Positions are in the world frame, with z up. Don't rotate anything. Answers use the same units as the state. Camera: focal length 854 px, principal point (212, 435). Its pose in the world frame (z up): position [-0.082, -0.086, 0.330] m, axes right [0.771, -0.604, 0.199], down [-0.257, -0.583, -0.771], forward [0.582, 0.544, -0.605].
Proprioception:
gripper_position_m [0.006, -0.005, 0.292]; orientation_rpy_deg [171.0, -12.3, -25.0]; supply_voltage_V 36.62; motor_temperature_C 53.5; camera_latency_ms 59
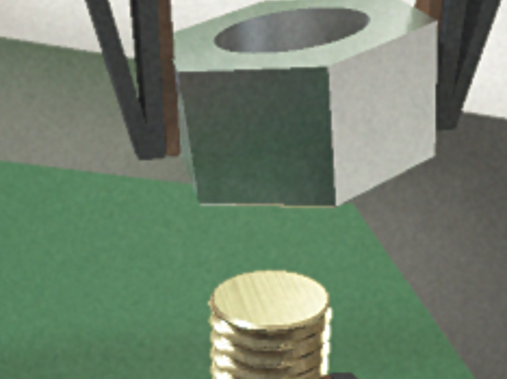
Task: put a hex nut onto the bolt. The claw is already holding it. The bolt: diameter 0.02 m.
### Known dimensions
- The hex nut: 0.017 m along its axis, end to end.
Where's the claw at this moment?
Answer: [0.006, -0.005, 0.292]
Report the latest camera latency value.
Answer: 59 ms
